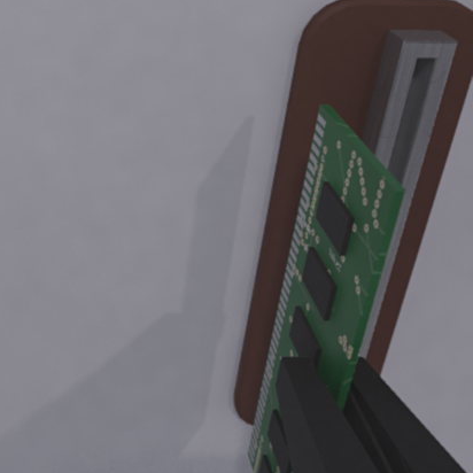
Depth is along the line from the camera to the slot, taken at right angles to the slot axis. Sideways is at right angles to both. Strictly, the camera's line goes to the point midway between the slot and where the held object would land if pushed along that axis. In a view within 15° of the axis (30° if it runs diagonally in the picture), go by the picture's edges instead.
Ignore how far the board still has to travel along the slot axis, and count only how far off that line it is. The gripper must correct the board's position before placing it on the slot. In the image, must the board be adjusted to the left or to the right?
To the right

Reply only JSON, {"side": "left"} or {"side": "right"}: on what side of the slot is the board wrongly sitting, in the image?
{"side": "left"}

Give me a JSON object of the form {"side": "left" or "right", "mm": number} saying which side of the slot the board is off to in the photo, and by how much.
{"side": "left", "mm": 21.5}
